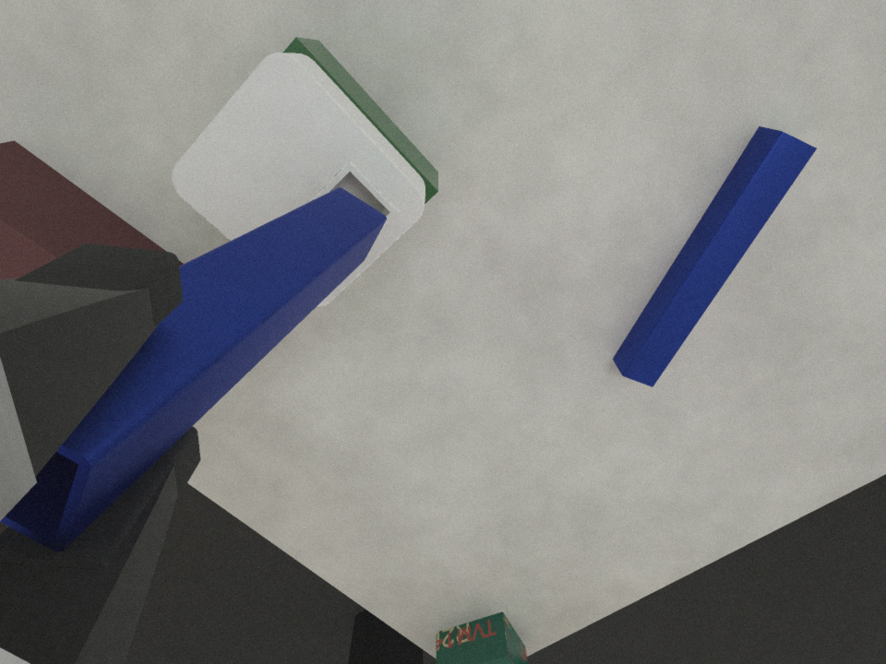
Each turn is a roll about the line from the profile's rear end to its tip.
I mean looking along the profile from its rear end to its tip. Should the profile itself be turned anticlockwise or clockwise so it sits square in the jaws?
anticlockwise
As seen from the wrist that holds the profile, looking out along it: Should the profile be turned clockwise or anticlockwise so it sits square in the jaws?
anticlockwise
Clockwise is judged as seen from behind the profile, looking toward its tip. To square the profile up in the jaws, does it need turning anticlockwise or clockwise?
anticlockwise
